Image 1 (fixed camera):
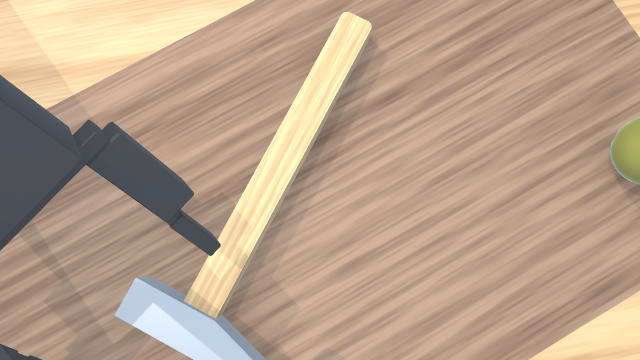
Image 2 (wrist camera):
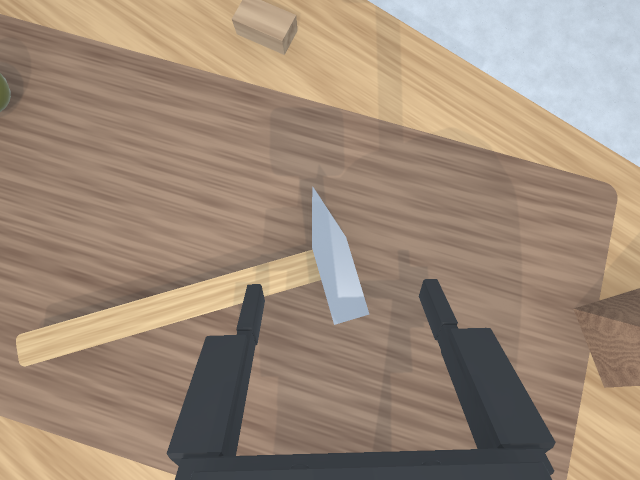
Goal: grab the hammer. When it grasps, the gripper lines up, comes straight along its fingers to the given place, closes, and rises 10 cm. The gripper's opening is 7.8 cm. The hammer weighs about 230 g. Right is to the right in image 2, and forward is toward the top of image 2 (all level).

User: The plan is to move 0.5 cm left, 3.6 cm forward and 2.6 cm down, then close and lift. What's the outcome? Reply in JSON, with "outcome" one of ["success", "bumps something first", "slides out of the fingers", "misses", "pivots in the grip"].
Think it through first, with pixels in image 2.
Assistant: Open fingertips: [265, 229] and [394, 225]
Their height above the table: 1.1 cm
Way in: clear.
The fingers overlap it by 1.8 cm from their tips.
Width at the pads: 2.1 cm
Once gripped, the pads press on it about 10° from head-on.
Weight: about 230 g
Center of mass: [314, 269]
The pads can hold that.
Answer: {"outcome": "success"}
